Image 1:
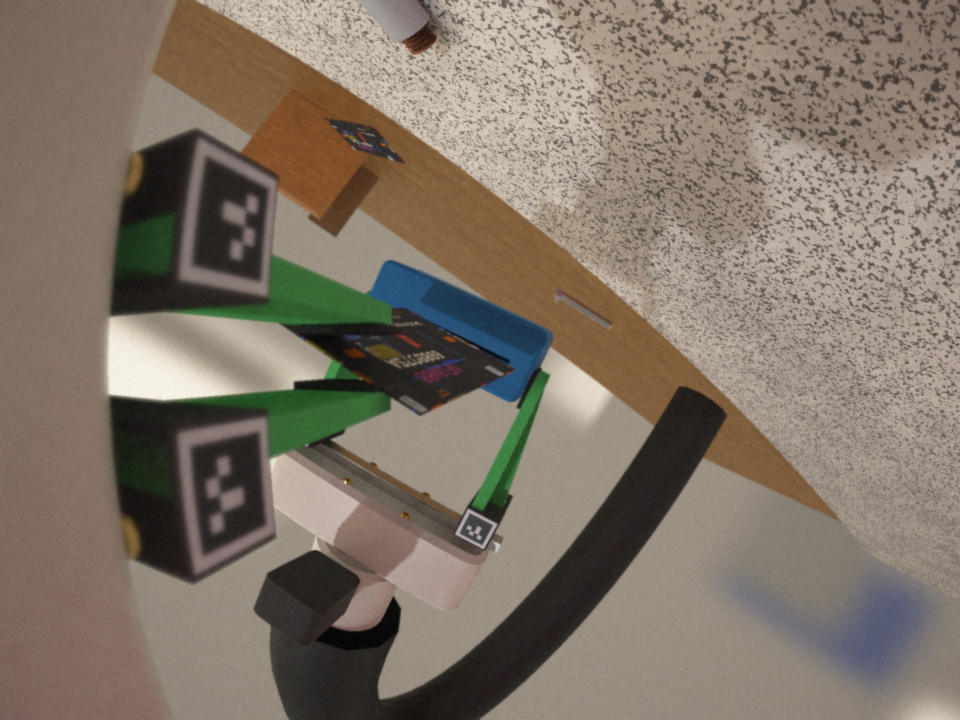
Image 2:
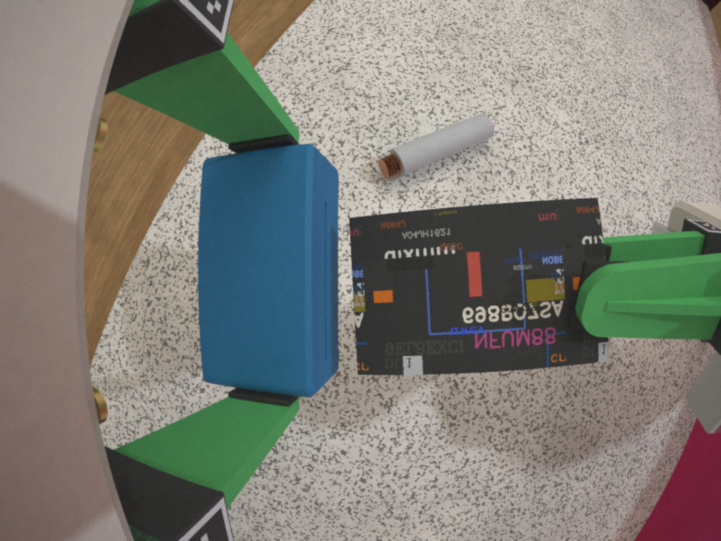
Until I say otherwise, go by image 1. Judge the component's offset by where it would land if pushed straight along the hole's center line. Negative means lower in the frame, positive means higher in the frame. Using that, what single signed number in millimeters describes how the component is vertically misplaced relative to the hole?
-1.5 mm
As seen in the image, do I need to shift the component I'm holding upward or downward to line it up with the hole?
upward
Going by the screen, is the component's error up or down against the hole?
The error is down on the screen.
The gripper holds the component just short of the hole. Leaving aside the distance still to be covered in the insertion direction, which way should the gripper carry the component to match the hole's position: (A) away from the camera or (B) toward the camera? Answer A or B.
A
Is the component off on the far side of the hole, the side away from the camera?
No
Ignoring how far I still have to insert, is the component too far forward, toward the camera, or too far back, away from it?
It's too far forward.
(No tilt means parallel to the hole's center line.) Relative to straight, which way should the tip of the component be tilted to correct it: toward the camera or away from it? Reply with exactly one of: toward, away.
away
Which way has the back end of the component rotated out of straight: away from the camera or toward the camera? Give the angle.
Away from the camera, 5.7°
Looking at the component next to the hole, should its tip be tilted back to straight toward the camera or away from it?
Its tip should be tilted back away from the camera.
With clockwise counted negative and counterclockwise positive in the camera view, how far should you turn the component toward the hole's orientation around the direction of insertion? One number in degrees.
+2.4°
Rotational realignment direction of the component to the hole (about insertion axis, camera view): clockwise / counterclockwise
counterclockwise
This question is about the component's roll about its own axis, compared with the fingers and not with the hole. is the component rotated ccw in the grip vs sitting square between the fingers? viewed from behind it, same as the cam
no
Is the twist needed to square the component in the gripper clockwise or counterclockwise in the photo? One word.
counterclockwise
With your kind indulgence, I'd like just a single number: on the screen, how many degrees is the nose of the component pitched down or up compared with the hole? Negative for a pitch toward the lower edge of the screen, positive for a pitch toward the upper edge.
+2.6°
